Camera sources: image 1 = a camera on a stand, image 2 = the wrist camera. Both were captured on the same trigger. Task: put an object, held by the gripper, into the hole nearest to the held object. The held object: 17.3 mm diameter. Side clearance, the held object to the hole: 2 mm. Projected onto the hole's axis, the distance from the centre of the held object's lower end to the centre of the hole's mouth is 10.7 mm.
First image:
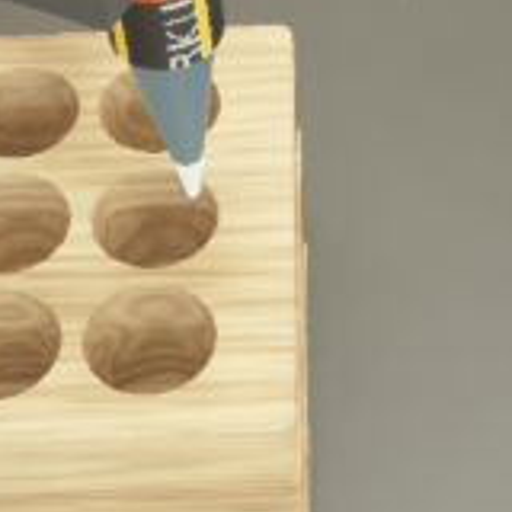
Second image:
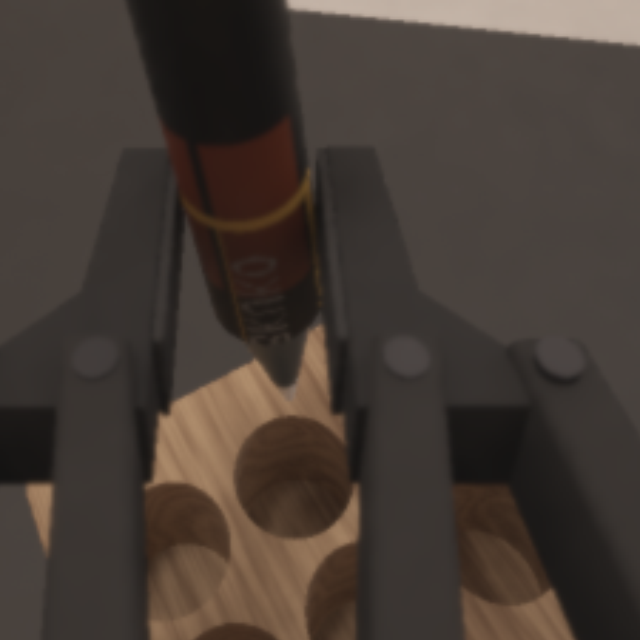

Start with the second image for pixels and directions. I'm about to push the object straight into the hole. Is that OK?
Not yet. Tilt the object's top 4° right and 4° away from the camera, pivoting on its lower end. Shift the object 8.4 mm towards the camera. Then slide it straight in.
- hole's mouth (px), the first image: [154, 216]
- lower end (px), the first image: [193, 192]
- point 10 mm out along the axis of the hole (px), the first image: [148, 178]
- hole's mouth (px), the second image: [293, 474]
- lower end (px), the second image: [289, 396]
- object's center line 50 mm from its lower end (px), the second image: [254, 229]
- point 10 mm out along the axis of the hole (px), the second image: [291, 445]
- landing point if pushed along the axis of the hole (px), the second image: [291, 427]
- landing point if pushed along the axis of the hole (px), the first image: [199, 233]
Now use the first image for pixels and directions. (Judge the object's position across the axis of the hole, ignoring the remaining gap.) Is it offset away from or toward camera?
Toward
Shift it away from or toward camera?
Away
